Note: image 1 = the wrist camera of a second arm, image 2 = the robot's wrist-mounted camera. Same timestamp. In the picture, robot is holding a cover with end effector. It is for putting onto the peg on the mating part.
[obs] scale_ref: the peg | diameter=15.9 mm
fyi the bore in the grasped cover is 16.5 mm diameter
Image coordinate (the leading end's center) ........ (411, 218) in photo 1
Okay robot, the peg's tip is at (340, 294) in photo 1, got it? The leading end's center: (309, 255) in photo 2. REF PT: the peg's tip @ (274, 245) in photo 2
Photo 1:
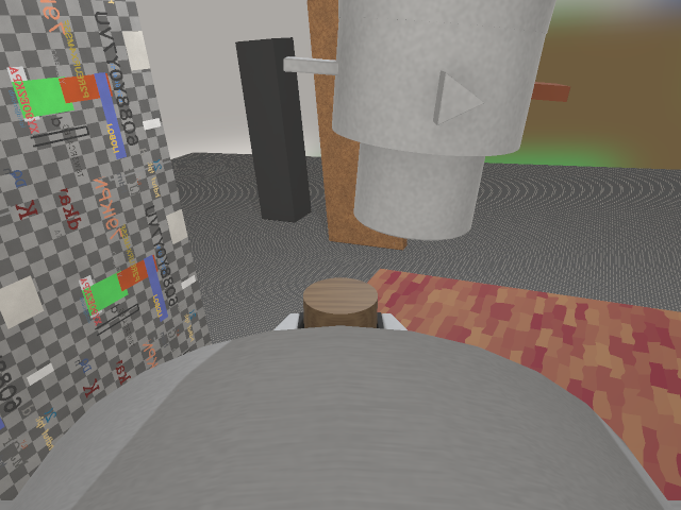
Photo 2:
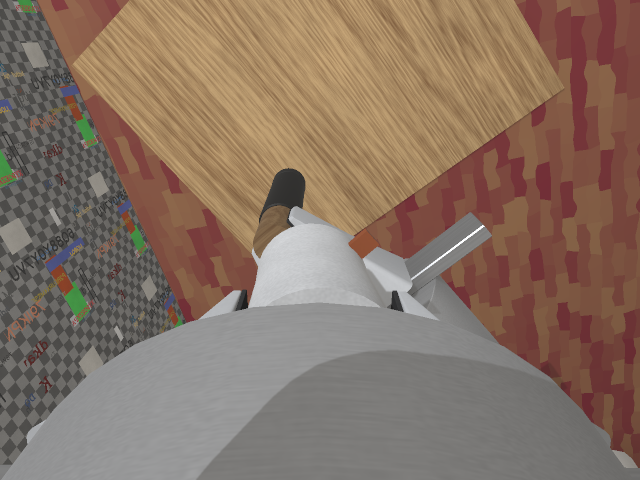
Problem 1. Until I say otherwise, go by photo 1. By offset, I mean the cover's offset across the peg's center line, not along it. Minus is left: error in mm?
13.6 mm
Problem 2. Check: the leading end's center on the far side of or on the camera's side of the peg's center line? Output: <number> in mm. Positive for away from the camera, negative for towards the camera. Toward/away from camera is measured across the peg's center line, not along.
-4.6
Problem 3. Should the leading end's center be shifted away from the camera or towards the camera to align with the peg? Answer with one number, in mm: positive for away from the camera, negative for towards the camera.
+4.6
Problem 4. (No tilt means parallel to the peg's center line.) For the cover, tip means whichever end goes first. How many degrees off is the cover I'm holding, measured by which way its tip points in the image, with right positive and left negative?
-4°
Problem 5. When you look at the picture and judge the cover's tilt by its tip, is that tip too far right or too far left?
The tip is too far left.
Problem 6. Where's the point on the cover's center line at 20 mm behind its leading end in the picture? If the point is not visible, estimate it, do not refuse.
(427, 106)
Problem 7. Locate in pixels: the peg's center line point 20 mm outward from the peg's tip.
(340, 204)
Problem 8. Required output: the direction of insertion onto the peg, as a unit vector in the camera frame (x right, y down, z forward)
[0.00, 0.91, 0.41]
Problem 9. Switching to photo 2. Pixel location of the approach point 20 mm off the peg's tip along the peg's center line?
(268, 268)
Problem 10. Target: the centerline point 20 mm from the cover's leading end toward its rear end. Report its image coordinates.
(311, 280)
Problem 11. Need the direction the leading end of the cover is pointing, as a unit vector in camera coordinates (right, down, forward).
[-0.06, -0.34, 0.94]
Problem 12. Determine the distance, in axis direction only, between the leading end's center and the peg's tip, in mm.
19.2
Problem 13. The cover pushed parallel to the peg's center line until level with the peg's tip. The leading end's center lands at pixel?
(310, 233)
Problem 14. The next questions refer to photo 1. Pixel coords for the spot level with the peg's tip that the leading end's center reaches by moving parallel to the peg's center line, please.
(405, 308)
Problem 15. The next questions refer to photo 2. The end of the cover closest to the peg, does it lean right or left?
It leans left.
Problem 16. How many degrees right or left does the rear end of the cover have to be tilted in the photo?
3° left.
